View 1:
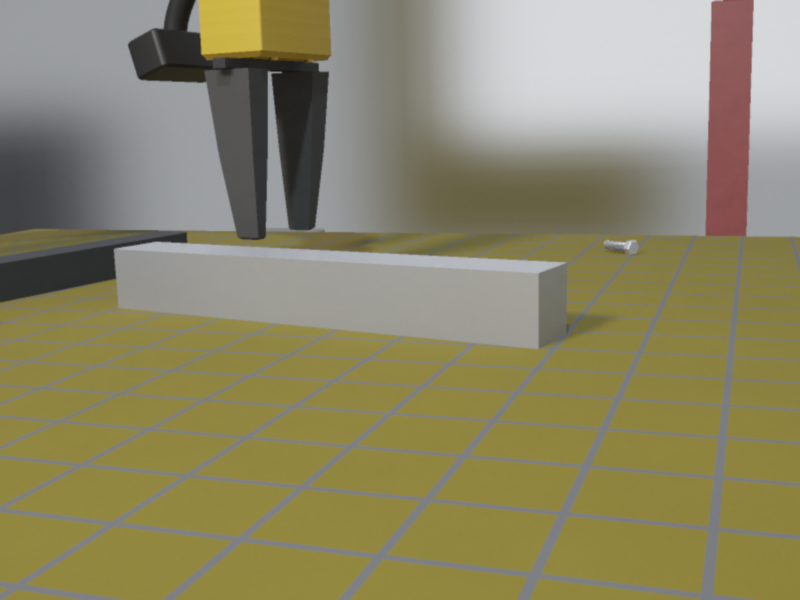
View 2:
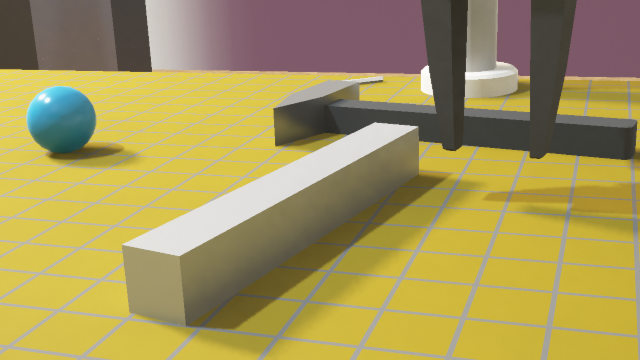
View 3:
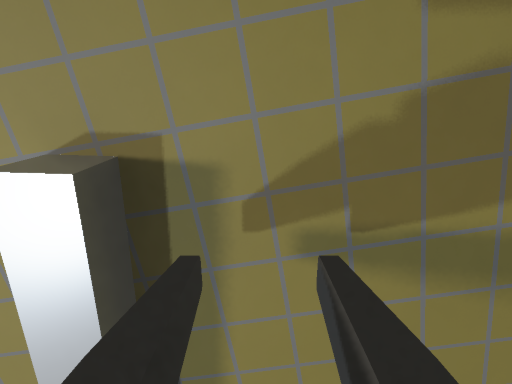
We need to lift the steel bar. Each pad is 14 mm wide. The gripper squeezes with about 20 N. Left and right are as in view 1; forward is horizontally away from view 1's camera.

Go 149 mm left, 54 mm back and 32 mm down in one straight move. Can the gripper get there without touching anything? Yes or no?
No
